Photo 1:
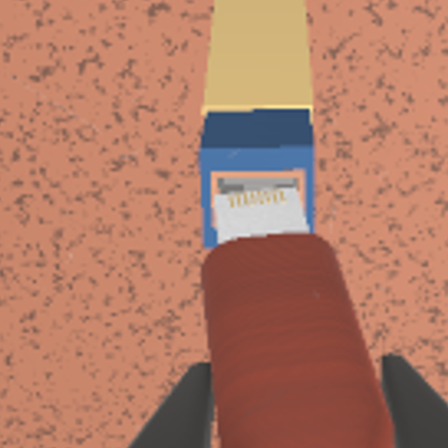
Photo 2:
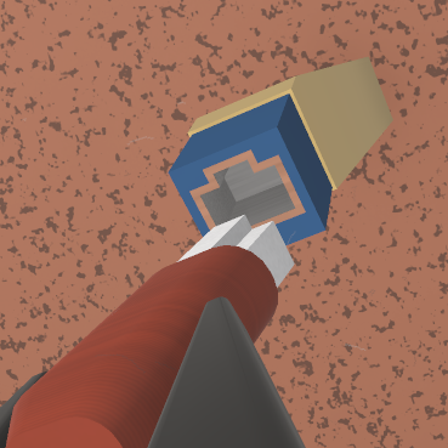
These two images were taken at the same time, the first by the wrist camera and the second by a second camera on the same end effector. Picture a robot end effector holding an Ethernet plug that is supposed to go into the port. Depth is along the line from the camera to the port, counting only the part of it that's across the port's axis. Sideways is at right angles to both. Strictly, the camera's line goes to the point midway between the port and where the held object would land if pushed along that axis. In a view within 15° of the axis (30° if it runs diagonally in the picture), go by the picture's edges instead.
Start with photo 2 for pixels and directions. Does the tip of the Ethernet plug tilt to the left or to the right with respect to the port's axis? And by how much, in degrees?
Right, 10°

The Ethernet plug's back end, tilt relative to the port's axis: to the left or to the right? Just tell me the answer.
Left

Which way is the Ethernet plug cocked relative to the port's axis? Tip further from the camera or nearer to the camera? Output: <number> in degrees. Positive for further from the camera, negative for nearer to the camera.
0

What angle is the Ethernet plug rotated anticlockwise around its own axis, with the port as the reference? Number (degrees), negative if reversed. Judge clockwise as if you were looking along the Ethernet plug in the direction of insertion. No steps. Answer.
2

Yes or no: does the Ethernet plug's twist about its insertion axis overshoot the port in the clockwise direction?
No

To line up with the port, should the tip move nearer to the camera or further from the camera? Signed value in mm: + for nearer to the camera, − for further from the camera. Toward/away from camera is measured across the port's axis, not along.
2.5

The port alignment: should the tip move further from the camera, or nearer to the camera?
Nearer
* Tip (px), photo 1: [256, 210]
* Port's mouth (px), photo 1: [258, 199]
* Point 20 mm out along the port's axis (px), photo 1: [256, 257]
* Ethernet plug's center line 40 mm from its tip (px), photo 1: [298, 401]
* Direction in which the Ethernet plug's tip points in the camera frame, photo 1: [-0.13, -0.52, 0.85]
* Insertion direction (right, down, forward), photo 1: [-0.01, -0.41, 0.91]
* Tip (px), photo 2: [247, 256]
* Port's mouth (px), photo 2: [247, 201]
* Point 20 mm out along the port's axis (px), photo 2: [227, 257]
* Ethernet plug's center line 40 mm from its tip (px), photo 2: [129, 391]
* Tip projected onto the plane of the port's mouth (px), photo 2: [259, 222]
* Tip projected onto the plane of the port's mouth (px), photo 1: [257, 177]

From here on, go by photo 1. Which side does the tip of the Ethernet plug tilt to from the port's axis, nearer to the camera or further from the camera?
Nearer

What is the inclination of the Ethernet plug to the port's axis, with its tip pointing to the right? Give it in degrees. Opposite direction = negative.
-7

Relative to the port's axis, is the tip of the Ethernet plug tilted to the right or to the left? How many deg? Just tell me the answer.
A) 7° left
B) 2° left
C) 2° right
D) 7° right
A
